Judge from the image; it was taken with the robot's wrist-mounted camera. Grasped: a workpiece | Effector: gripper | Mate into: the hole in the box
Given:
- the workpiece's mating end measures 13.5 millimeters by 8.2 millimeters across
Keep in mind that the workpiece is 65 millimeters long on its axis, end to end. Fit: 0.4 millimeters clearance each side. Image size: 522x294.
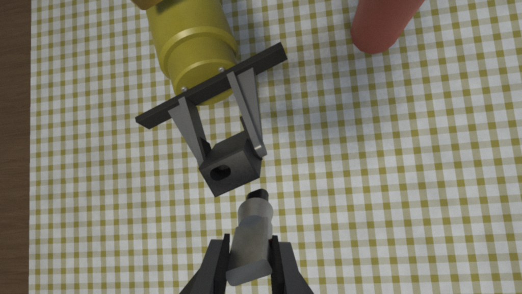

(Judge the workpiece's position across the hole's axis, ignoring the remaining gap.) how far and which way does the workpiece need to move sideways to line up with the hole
25.9 mm left
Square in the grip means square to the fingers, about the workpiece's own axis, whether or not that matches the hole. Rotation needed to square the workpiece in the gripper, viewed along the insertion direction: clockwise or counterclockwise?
Clockwise
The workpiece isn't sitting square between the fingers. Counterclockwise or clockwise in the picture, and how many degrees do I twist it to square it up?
Clockwise, 26°
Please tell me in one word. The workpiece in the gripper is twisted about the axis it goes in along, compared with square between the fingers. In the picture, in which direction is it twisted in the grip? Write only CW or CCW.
CCW
